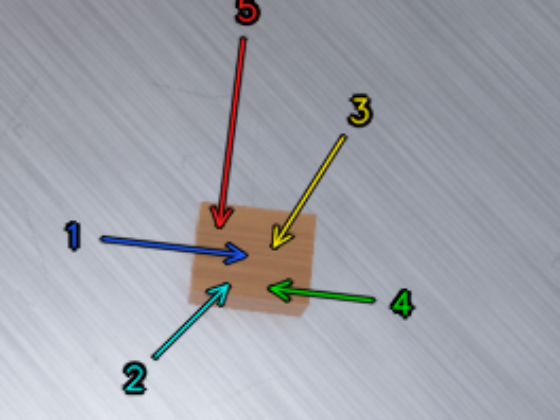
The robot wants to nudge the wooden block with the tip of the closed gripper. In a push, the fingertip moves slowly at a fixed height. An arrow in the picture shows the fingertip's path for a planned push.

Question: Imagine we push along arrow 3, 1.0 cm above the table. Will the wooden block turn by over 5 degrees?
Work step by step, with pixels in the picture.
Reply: The push goes from (343, 137) to (274, 245).
In the picture, it goes mostly down.
The center of mass is at (251, 259).
The push's line passes right of the center of mass.
Pushing down, right of the center of mass, turns it clockwise.
Answer: Yes
